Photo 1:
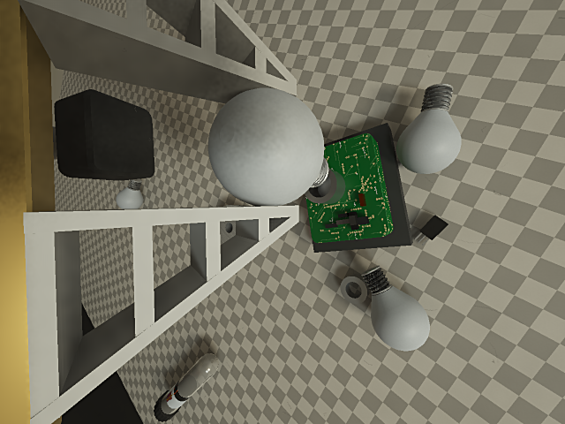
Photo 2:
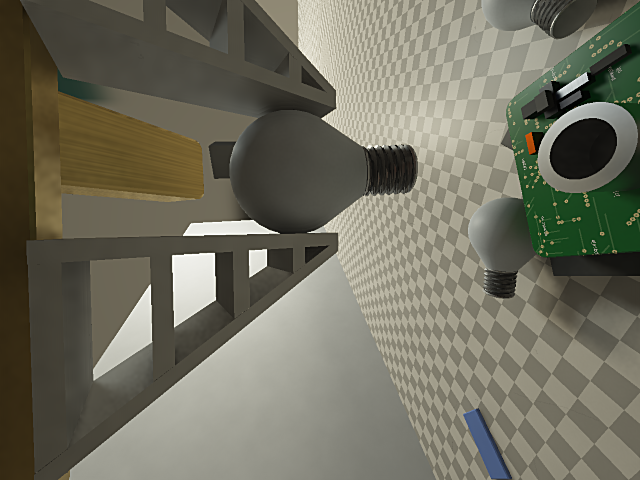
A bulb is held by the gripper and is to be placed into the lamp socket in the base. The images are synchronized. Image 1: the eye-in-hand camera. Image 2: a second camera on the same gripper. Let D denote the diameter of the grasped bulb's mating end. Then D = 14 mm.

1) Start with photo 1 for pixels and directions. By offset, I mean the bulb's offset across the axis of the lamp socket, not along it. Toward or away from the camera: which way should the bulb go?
Away from the camera
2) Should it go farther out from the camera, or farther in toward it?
Farther out from the camera, 14.2 mm.
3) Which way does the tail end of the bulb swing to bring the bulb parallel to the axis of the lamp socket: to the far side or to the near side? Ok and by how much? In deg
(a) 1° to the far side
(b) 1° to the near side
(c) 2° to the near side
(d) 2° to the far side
d
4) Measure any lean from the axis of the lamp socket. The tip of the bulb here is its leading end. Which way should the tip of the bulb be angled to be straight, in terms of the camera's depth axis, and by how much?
Toward the camera, 2°
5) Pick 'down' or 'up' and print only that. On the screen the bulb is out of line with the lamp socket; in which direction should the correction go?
down
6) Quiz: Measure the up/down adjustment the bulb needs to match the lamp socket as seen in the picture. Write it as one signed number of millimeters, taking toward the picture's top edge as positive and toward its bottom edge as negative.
-5.4 mm
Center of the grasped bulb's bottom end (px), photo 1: (313, 171)
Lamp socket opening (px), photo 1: (319, 184)
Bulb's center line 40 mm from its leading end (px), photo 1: (250, 143)
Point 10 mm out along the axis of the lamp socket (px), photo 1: (311, 183)
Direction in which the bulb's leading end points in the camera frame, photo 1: [0.50, 0.04, 0.87]
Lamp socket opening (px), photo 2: (579, 149)
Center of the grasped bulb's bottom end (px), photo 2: (407, 169)
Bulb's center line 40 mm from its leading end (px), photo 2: (263, 176)
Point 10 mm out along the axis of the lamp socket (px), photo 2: (546, 150)
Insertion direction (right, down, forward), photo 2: [0.98, -0.06, 0.18]
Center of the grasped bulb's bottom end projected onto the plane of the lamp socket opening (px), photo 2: (524, 166)
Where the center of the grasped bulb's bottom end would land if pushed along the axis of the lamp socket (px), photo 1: (344, 182)
